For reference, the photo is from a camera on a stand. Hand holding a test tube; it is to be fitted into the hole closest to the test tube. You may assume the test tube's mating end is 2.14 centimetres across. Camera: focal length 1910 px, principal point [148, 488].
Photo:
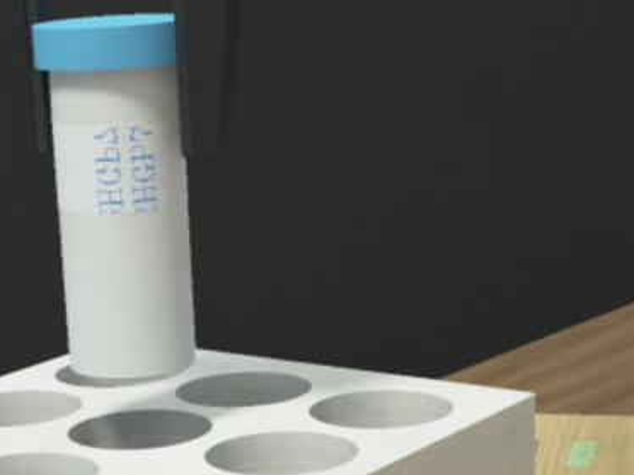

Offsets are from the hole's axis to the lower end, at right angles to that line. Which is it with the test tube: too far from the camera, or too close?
Too far from the camera, 3 mm.
